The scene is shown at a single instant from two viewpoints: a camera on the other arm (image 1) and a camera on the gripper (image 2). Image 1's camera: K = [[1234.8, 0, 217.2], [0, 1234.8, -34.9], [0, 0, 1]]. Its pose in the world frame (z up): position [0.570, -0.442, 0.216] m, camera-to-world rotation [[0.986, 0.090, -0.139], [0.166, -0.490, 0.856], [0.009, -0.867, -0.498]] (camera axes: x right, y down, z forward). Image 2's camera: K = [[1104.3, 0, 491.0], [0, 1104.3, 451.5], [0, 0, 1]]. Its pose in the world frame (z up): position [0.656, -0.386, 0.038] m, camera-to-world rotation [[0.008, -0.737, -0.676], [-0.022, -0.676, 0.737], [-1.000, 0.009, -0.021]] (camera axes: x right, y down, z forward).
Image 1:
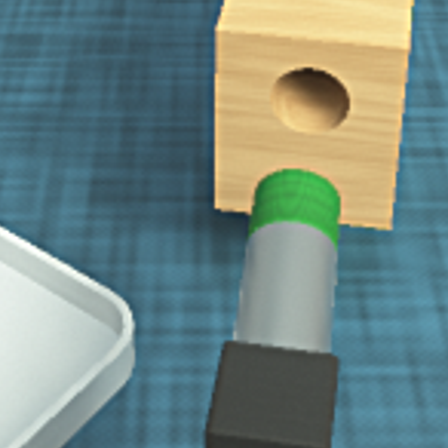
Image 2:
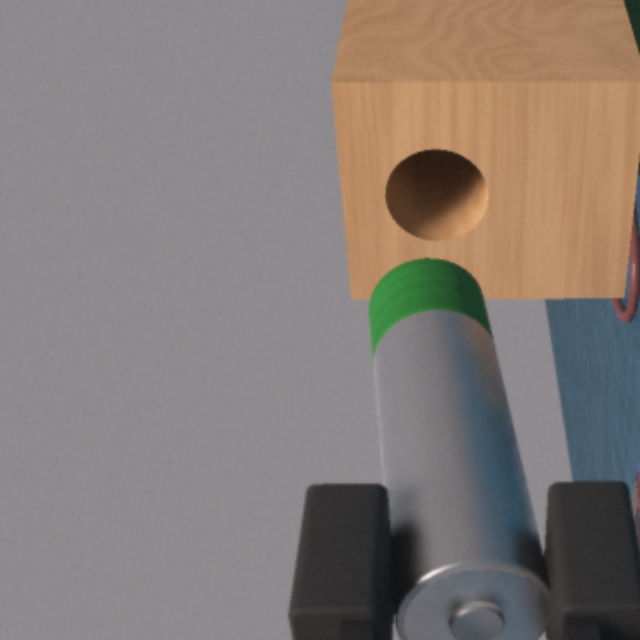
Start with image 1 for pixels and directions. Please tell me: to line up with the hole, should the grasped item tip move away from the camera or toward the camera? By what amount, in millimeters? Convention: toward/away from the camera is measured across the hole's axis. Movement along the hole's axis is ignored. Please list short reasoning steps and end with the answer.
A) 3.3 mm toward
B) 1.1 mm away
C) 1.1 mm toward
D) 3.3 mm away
Image 1: tip at (297, 198), hole at (309, 101)
Image 2: tip at (426, 307), hole at (436, 196)
Let g be the gap along the axis, d the offset away from image 1's camera, and s the offset to the right in image 1
s ≈ 0.9 mm
In image 1 it looks 20.5 mm out along the axis: 0.59 g + 0.81 d = 20.5
In image 2 it looks -1.1 mm across the axis (right is positive): 1.0 d + 0.04 s = -1.1
Solving: g = 36.3 mm, d = -1.1 mm
So: B
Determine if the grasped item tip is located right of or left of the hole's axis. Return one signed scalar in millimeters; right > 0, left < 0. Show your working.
Tip at (297, 198), hole at (309, 101)
Gap along the axis ≈ 36.3 mm
Pushed straight in, it lands at (314, 98)
Its miss has a component of 3.7 px right
Scale that way ≈ 4.26 px/mm
Offset = 3.7 / 4.26 = 0.9 mm
So: 0.9
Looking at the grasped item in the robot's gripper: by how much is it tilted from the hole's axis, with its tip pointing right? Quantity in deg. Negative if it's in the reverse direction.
-3
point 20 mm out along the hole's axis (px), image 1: (300, 153)
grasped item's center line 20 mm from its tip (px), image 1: (289, 273)
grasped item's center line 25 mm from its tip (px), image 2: (441, 403)
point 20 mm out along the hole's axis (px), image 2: (435, 256)
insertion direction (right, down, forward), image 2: [-0.02, -0.68, 0.74]
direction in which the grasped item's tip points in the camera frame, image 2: [-0.13, -0.64, 0.75]
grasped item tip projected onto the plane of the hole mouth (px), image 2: (430, 191)
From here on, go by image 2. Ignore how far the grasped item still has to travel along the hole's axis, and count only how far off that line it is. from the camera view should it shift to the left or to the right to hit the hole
to the right
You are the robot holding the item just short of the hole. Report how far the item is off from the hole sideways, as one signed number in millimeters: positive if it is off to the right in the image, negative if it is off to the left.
-1.1 mm
